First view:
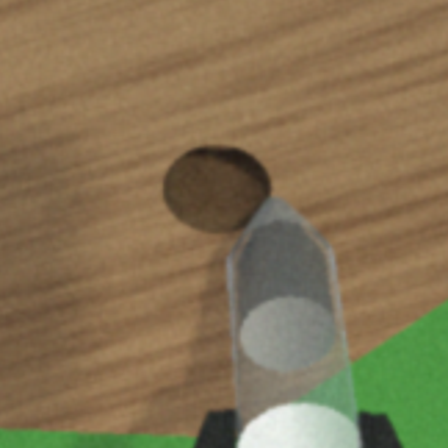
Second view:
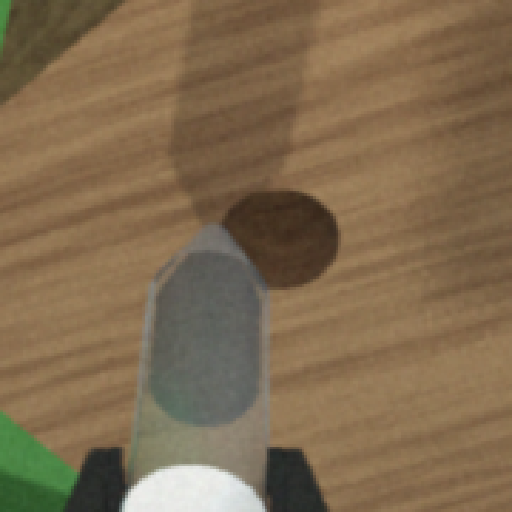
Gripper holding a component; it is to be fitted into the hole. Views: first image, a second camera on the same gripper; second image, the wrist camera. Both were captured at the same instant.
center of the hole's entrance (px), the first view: (217,189)
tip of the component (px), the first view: (275,207)
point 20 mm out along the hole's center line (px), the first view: (214,303)
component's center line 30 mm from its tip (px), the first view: (293,389)
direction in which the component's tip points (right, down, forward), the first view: [-0.05, -0.55, 0.84]
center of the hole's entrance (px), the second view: (278,240)
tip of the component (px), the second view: (213,235)
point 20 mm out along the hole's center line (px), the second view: (287,374)
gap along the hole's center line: 1.2 mm
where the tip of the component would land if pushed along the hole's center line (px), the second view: (213,228)
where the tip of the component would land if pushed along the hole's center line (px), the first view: (274,200)
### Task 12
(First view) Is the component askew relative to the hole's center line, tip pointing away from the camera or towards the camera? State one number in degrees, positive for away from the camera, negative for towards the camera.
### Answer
0
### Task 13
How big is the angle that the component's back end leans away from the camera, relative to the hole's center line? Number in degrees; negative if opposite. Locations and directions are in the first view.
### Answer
0
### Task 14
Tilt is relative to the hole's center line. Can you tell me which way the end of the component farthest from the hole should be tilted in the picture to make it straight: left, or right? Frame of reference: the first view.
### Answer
Left
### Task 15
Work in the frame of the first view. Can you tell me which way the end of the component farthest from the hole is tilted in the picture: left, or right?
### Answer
Right
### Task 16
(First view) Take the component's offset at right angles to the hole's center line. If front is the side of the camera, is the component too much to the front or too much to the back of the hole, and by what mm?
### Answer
Too much to the back, 1.6 mm.
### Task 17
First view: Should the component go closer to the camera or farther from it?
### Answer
Closer
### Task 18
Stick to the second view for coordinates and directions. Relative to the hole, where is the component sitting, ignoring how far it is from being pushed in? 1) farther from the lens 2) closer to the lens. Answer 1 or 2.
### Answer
2
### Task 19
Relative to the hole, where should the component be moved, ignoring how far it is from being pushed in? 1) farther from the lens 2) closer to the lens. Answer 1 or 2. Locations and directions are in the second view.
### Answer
1
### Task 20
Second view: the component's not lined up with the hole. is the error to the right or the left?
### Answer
to the left
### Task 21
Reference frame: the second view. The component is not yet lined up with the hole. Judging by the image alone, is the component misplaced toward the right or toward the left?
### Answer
Toward the left
